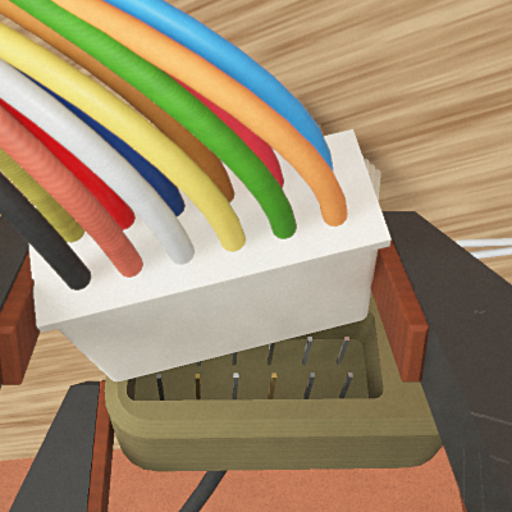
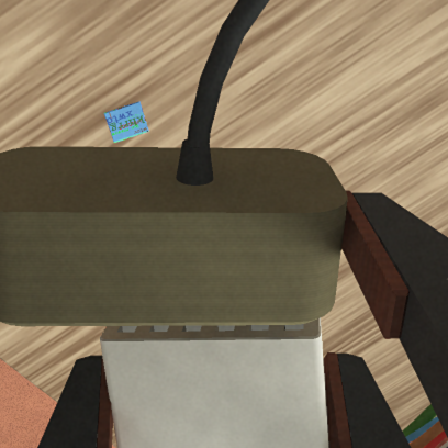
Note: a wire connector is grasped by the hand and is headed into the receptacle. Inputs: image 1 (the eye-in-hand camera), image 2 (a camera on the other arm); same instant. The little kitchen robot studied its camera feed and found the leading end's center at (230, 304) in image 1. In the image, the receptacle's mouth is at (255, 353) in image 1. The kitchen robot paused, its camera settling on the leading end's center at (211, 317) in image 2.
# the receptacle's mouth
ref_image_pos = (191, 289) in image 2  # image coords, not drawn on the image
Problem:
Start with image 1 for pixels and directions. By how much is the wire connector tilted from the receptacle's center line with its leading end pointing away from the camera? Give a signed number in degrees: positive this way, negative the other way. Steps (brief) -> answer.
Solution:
If it were straight, the wire connector would be seen about 26° from end-on
It's seen about 19° from end-on
Its tail end leans 26 - 19 = 7° toward the camera, so its leading end points away from the camera
So: 7

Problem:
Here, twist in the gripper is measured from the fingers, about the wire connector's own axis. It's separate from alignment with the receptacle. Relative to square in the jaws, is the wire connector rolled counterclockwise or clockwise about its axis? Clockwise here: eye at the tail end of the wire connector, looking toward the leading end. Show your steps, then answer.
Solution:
Across its leading end, its midline runs from (103, 336) to (356, 273)
Square in the fingers, that would run from (103, 310) to (361, 299)
So it's rolled about 12° counterclockwise
So: counterclockwise

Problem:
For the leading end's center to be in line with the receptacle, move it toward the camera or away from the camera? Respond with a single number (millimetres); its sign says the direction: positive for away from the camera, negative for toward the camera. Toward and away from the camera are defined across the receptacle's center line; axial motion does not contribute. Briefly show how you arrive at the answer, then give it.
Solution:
Image 1: leading end at (230, 304), receptacle at (255, 353)
Image 2: leading end at (211, 317), receptacle at (191, 289)
Let g be the gap along the axis, d the offset away from image 1's camera, and s the offset to the right in image 1
s ≈ -4.3 mm
In image 1 it looks 6.6 mm out along the axis: 0.38 g + 0.92 d + 0.04 s = 6.6
In image 2 it looks 5.0 mm out along the axis: 0.84 g - 0.54 d + 0.08 s = 5.0
Solving: g = 8.8 mm, d = 3.7 mm
So: -3.7

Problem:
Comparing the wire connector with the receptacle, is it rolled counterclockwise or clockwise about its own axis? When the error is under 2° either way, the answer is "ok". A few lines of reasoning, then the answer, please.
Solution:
Across its leading end, its midline runs from (103, 336) to (356, 273)
Matched to the receptacle, that would run from (103, 311) to (361, 298)
So it's rolled about 12° counterclockwise
So: counterclockwise
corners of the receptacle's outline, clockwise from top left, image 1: (132, 310), (373, 309), (384, 398), (125, 400)
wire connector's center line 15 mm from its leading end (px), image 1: (218, 269)
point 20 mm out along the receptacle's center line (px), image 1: (262, 296)
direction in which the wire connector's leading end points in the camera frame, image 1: [0.08, 0.47, 0.88]
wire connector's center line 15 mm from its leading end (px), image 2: (219, 389)
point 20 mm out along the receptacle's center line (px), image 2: (188, 382)
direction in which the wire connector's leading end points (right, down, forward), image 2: [-0.11, -0.96, -0.25]
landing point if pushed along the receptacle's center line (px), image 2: (213, 276)
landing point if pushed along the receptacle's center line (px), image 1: (229, 329)

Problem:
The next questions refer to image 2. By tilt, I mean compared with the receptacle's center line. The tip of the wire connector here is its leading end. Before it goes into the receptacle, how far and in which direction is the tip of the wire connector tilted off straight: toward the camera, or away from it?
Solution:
7° away from the camera

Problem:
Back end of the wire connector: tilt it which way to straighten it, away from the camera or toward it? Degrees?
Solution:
Away from the camera, 7°

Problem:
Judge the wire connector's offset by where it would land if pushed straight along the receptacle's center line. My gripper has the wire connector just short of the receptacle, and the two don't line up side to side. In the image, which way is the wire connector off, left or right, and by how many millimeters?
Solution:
Right, 3.7 mm

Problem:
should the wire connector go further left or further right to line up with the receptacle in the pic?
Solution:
further left
